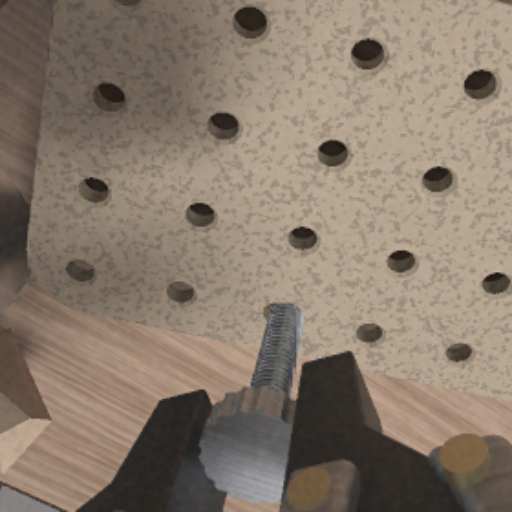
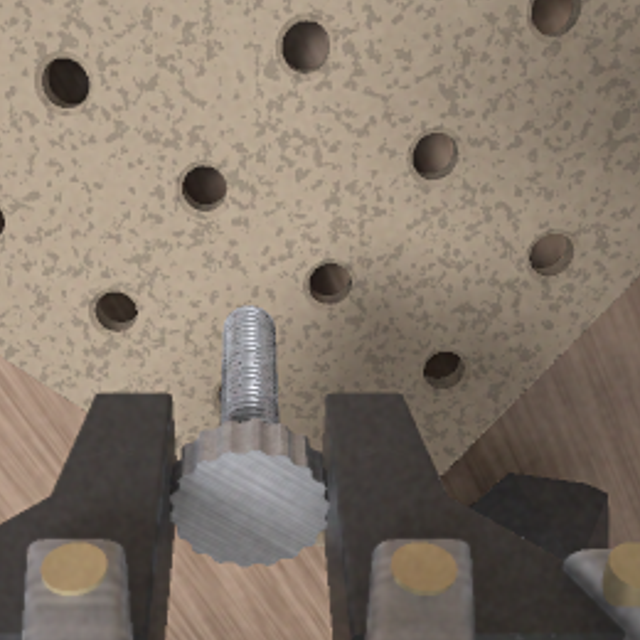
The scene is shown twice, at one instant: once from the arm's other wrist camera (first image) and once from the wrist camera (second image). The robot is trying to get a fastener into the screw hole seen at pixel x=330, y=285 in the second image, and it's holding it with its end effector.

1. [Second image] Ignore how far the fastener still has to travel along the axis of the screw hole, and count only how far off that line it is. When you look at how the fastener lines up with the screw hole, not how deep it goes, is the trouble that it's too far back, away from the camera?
No
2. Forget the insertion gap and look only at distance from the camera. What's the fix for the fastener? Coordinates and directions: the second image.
Move it away from the camera.
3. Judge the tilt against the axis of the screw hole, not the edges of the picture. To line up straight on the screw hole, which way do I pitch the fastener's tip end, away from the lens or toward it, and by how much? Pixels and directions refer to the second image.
Away from the lens, 12°
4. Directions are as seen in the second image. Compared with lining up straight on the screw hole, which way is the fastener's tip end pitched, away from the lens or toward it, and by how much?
Toward the lens, 12°
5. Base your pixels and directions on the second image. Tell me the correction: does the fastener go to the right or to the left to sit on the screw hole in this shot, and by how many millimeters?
To the right, 11.4 millimeters
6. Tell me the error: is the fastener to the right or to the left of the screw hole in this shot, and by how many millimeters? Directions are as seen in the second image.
To the left, 11.4 millimeters
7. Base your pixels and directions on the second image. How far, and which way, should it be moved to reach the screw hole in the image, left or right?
11.4 mm right
